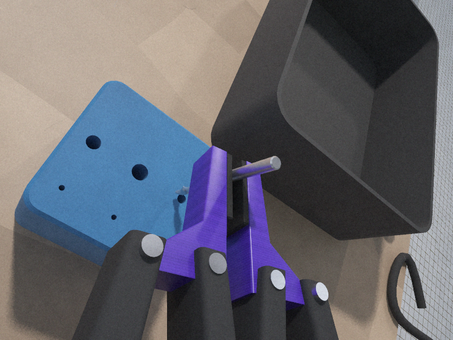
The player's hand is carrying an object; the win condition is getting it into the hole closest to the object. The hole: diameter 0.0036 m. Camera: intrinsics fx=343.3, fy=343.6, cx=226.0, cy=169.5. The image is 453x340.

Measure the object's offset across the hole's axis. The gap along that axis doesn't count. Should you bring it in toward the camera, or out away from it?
Out away from it

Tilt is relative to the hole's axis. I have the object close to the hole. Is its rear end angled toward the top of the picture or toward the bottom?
Bottom

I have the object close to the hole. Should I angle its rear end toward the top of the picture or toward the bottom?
Top

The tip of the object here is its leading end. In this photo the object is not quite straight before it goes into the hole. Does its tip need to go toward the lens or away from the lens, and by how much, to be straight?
Toward the lens, 4°

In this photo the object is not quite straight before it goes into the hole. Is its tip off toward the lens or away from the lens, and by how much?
Away from the lens, 4°

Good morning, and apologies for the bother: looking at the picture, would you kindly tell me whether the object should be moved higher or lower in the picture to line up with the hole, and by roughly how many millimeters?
Lower, by 2.8 mm
